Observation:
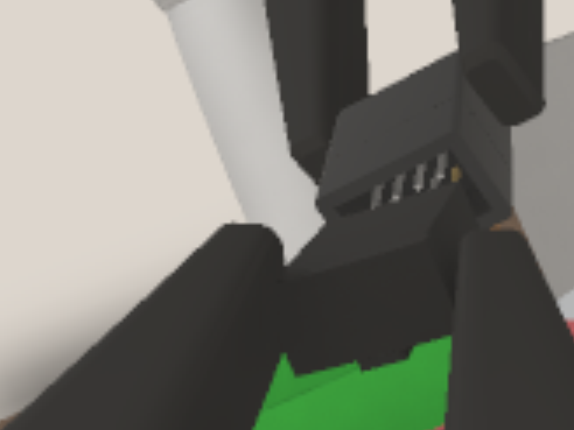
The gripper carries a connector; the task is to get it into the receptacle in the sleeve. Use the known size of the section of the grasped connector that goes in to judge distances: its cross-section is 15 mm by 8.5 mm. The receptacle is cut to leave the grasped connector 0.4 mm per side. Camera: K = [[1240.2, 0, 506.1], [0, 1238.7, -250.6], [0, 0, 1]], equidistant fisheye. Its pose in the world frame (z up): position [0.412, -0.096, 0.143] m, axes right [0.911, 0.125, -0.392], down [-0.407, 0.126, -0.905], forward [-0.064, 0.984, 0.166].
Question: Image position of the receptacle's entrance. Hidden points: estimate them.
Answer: [413, 209]
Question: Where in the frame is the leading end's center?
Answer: [408, 238]
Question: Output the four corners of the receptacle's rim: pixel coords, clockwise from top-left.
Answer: [333, 207], [450, 149], [493, 209], [377, 265]
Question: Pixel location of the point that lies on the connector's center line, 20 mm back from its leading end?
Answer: [358, 311]
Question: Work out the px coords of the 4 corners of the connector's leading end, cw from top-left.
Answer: [326, 221], [460, 178], [491, 253], [358, 294]
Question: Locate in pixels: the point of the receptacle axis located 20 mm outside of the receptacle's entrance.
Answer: [400, 307]
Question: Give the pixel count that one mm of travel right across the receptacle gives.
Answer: 8.7
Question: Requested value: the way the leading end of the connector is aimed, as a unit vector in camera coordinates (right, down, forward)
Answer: [0.14, 0.05, 0.99]
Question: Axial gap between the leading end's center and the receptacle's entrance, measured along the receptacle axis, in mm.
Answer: 15.8 mm
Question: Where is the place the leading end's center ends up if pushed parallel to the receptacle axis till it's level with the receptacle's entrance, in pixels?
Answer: [417, 165]
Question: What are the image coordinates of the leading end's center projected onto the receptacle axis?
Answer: [403, 285]
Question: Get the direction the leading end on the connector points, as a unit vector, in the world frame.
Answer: [0.04, 1.00, 0.06]
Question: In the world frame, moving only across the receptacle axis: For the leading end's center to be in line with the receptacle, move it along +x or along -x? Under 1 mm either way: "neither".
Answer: -x
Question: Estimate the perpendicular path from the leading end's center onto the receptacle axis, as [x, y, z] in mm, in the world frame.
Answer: [-3.1, 1.6, -4.9]
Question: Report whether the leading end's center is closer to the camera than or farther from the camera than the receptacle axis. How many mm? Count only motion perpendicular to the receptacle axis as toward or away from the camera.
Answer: closer, 6.0 mm
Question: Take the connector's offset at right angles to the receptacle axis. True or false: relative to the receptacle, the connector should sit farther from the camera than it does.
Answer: True
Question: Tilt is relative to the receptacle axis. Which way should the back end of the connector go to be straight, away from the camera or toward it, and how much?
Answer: Away from the camera, 11 degrees.
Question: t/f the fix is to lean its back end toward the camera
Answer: false
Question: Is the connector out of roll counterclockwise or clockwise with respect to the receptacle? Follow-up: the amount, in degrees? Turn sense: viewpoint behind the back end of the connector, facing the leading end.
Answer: clockwise, 8 deg
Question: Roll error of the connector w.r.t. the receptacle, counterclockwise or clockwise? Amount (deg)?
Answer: clockwise, 8 deg
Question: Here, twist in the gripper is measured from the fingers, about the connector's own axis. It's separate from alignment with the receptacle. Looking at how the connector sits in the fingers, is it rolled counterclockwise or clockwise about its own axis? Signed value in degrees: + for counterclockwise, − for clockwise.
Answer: +21
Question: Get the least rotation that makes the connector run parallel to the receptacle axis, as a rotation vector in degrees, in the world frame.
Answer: [15, -1, 2]
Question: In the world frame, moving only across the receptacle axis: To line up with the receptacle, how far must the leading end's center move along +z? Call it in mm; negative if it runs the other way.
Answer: -4.9
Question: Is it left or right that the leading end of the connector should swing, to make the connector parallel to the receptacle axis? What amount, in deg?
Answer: left, 10 deg
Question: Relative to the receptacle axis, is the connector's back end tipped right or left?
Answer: left
